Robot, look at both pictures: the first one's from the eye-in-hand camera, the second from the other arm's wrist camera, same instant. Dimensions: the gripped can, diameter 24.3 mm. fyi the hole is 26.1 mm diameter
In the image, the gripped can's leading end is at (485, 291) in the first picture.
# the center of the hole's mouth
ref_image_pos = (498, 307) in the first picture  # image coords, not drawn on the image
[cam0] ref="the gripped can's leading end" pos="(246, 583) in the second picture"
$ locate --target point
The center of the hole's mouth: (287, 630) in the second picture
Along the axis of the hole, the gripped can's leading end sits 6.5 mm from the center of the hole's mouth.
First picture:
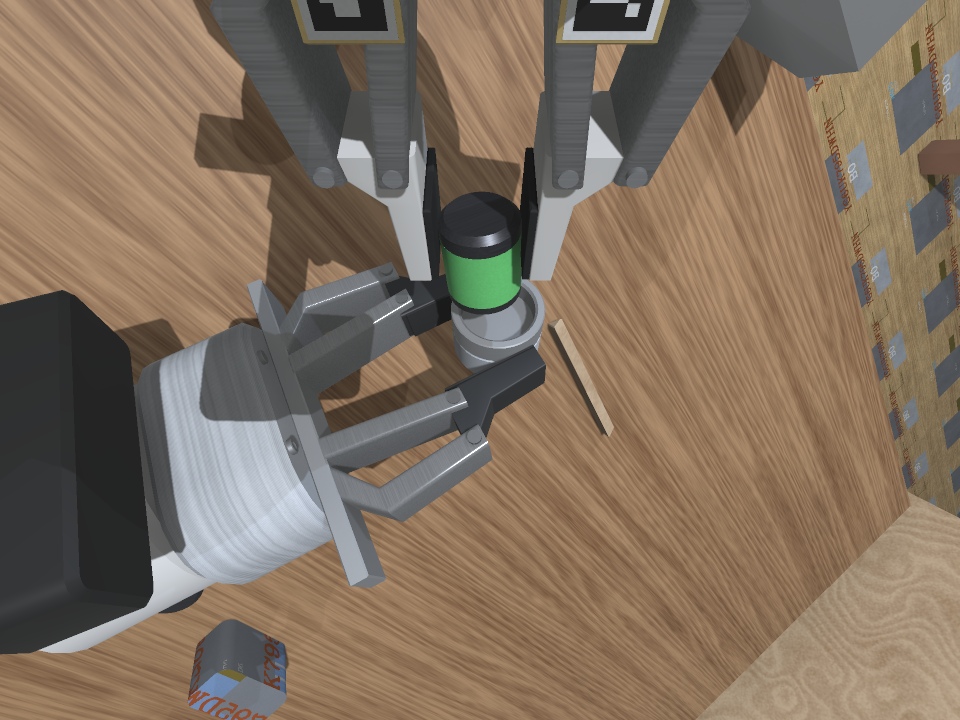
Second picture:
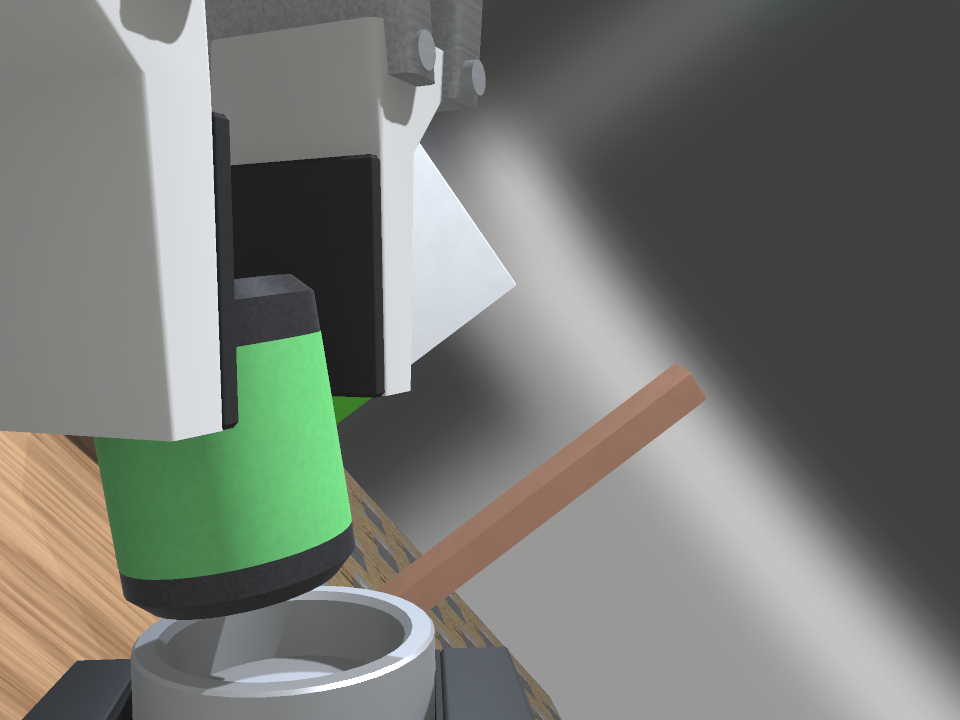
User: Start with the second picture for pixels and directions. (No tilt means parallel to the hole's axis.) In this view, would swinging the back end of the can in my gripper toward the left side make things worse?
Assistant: Yes
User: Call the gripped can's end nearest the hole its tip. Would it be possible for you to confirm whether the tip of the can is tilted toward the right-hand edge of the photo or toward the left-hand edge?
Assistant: It is tilted toward the right-hand edge.
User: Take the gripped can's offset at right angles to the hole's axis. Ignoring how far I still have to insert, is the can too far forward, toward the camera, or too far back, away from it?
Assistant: It's too far forward.
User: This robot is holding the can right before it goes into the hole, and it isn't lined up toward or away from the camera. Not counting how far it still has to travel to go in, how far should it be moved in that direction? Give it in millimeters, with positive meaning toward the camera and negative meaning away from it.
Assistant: -3 mm
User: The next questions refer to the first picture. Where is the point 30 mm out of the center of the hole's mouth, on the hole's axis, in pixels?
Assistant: (501, 248)
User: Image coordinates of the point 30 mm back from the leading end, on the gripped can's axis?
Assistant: (479, 218)
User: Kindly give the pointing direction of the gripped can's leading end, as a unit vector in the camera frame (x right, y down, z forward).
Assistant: [0.07, 0.59, 0.81]
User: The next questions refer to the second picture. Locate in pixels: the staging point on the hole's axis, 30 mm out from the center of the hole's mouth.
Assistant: (281, 362)
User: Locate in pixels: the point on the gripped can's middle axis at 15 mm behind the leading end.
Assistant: (222, 446)
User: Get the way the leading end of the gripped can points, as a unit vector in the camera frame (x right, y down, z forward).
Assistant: [0.15, 0.99, 0.08]
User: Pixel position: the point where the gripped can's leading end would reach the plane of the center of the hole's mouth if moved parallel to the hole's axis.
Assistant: (247, 642)
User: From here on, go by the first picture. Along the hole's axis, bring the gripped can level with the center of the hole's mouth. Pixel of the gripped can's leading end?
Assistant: (484, 302)
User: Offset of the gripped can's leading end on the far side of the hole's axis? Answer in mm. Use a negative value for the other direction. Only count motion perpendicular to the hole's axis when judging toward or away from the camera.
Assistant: 2
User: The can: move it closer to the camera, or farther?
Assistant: Closer
